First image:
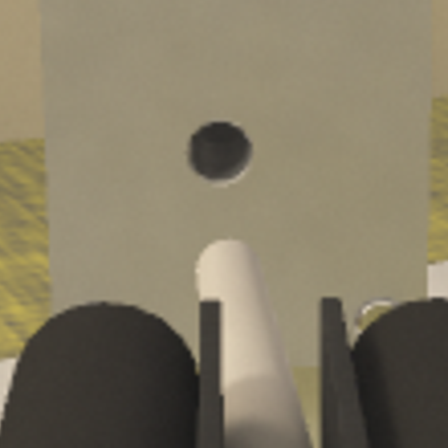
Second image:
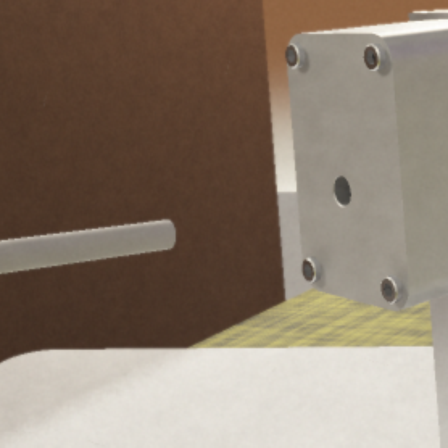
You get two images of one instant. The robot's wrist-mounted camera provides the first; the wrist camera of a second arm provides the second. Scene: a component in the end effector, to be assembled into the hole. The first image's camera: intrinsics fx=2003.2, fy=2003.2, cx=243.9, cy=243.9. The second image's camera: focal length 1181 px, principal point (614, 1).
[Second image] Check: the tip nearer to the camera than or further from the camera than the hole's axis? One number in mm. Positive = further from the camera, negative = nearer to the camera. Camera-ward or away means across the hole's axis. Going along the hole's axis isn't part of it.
-1
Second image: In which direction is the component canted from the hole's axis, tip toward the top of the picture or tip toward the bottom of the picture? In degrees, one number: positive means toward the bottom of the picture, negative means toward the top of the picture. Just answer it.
5
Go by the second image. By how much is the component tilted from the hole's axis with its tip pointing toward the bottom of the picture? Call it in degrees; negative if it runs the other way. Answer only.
5
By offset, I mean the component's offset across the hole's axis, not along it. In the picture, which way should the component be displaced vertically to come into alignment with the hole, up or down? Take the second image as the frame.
Up
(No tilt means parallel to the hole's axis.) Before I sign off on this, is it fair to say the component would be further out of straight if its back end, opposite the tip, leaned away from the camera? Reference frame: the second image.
No
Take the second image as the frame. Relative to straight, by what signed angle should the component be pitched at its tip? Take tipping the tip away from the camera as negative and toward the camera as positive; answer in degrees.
+3°
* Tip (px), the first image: (229, 271)
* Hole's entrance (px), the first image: (219, 152)
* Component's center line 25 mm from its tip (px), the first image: (241, 332)
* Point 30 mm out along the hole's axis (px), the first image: (221, 222)
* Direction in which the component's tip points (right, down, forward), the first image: [-0.05, -0.19, 0.98]
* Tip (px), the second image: (168, 234)
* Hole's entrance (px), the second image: (341, 191)
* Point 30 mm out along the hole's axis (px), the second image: (228, 216)
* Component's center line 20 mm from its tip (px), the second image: (75, 246)
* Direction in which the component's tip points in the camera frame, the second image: [0.66, 0.02, 0.75]
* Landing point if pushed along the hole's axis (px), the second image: (343, 194)
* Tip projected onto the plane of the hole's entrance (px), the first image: (225, 159)
